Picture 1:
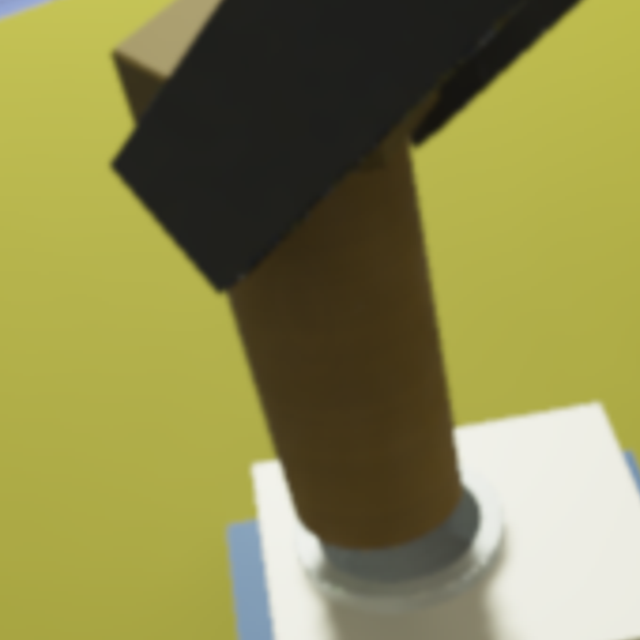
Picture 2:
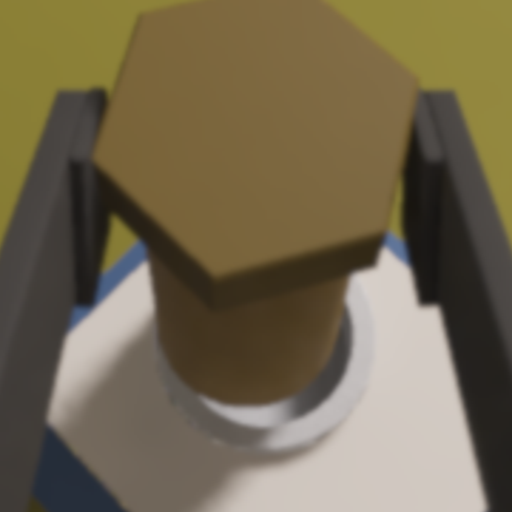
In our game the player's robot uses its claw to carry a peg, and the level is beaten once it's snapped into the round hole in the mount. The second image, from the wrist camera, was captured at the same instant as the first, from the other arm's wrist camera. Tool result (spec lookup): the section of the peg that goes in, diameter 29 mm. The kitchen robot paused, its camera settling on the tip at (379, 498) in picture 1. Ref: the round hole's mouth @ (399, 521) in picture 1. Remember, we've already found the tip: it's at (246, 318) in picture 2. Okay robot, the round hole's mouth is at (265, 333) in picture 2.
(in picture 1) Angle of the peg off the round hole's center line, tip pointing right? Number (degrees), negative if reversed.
1
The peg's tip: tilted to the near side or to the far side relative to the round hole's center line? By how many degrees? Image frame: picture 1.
2° to the near side
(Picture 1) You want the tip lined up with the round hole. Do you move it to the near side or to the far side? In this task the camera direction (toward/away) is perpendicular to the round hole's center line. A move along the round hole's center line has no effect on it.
Far side
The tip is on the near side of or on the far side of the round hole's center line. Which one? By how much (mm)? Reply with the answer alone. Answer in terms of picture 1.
1.8 mm to the near side
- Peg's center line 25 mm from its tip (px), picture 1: (351, 375)
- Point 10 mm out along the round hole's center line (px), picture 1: (391, 478)
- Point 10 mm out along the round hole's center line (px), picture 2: (265, 318)
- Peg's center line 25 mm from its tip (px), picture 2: (249, 267)
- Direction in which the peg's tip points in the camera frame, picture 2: [-0.02, 0.52, 0.85]
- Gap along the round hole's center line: 7.7 mm
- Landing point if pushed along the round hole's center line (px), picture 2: (246, 330)
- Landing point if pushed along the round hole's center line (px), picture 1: (386, 530)
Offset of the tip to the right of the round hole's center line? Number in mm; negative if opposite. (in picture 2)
-3.0
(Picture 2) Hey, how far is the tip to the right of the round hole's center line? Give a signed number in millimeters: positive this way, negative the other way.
-3.0
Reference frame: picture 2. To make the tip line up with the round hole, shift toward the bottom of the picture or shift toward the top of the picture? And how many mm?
0.5 mm down
